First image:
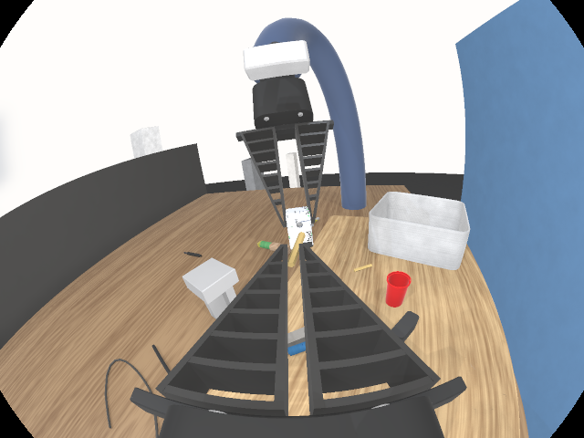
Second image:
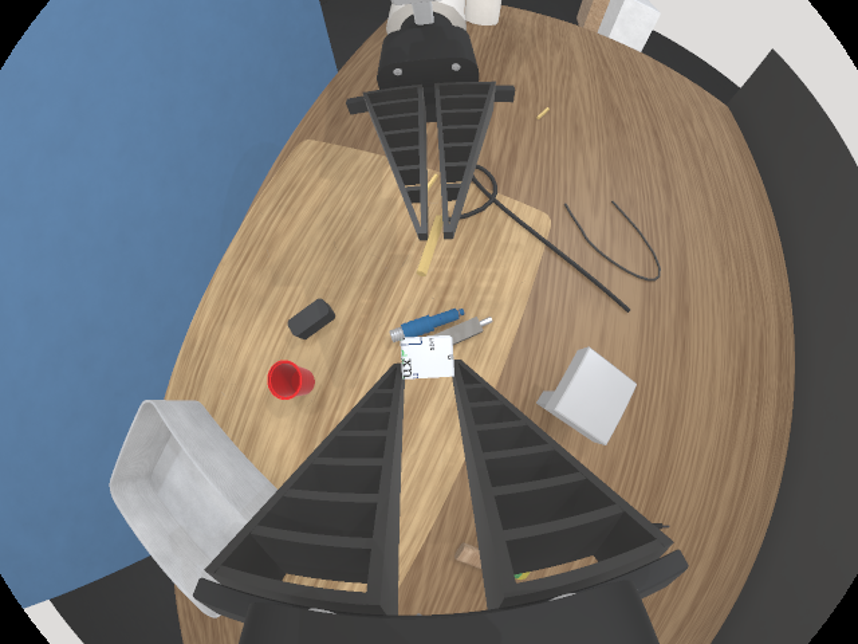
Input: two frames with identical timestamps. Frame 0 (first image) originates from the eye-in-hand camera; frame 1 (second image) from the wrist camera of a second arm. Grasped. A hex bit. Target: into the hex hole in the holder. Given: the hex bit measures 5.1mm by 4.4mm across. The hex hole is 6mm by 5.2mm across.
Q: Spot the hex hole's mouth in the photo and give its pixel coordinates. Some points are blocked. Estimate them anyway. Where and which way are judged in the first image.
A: [299, 225]
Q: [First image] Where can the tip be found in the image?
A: [302, 234]
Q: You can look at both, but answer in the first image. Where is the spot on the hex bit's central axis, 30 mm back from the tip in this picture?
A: [291, 262]
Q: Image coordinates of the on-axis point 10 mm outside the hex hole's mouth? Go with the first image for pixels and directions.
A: [300, 229]
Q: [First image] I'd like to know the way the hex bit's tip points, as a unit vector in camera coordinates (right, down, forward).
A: [0.26, -0.51, 0.82]
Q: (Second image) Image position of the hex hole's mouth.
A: [425, 338]
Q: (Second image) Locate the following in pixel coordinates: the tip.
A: [421, 274]
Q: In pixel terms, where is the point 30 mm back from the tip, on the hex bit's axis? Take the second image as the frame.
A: [438, 221]
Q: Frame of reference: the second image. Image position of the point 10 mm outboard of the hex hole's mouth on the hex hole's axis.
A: [423, 315]
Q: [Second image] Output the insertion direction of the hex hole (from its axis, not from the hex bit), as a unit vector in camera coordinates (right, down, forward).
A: [0.06, 0.99, -0.13]
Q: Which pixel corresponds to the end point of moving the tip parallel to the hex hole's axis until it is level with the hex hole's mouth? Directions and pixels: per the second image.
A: [424, 338]
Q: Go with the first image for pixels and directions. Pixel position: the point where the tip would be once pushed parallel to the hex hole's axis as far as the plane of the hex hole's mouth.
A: [299, 221]
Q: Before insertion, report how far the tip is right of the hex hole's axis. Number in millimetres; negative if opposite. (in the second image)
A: -0.1
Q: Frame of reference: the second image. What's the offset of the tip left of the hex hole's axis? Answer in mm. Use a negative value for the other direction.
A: 0.1
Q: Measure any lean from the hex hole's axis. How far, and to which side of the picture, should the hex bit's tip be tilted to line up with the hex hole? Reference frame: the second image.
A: 19° to the right
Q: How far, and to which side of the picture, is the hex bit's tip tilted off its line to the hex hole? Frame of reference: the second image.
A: 19° to the left
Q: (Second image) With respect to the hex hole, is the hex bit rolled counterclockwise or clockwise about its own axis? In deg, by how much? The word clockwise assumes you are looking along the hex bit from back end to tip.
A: Unclear from this view: probably between 19° clockwise and 22° counterclockwise. I'd look again from closer, or from another side.
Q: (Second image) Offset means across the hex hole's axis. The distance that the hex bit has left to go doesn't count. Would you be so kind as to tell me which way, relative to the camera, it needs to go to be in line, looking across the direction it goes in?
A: Away from the camera
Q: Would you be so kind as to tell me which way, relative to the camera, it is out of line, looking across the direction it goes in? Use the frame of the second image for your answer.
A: Toward the camera
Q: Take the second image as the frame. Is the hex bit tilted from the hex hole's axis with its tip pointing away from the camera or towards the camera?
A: towards
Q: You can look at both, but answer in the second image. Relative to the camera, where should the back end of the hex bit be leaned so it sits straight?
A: Toward the camera
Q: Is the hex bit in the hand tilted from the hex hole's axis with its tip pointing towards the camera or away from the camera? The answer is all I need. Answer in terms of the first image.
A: towards
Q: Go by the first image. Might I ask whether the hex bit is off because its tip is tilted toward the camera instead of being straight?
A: Yes
